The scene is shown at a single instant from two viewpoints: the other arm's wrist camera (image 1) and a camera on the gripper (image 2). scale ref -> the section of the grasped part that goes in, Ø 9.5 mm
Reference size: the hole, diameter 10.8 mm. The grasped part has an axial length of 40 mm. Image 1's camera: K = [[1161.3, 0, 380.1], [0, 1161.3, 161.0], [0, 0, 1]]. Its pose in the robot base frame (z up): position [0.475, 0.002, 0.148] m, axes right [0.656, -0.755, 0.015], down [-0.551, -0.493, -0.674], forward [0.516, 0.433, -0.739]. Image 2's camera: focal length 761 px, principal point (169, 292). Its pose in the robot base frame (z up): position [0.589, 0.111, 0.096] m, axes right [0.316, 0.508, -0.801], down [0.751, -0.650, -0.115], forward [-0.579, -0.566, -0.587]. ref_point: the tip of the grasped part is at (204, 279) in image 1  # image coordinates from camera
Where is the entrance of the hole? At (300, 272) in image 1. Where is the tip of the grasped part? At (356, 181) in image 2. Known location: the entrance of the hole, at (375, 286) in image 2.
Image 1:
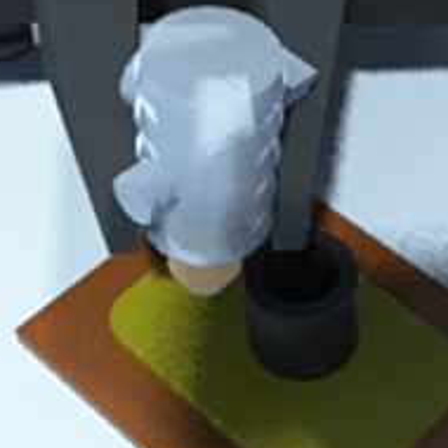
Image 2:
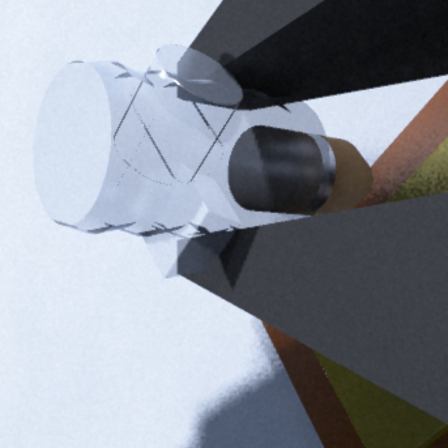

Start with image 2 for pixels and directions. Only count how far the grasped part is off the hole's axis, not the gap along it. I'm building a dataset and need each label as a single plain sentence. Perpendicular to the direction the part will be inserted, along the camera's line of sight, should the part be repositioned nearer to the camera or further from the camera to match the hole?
It should be repositioned nearer to the camera.
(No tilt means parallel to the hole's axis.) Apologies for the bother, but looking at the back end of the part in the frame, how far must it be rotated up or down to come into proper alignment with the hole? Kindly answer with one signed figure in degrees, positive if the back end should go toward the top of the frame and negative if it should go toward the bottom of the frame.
+7°
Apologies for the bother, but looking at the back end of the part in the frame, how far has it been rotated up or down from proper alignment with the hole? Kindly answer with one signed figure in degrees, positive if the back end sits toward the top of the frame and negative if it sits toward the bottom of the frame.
-7°
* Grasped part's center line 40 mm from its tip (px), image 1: (212, 55)
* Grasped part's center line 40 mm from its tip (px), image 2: (71, 144)
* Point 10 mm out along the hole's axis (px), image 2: (320, 275)
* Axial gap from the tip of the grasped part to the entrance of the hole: 3.0 mm
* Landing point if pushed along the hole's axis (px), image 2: (371, 185)
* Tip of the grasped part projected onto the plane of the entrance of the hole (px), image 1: (206, 292)
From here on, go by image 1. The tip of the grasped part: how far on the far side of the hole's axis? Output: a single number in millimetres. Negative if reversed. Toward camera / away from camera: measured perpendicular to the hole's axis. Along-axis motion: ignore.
-1.5
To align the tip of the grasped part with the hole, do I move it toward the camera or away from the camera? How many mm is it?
Away, 1.5 mm
